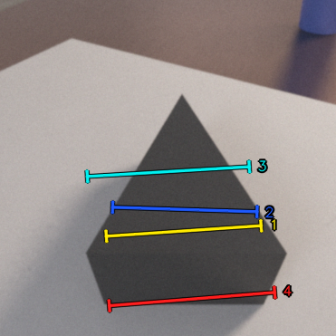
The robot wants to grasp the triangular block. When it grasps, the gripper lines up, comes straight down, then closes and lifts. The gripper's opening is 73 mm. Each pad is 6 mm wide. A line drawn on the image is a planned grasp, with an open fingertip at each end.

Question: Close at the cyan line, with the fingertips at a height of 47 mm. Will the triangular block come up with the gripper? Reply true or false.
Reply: false
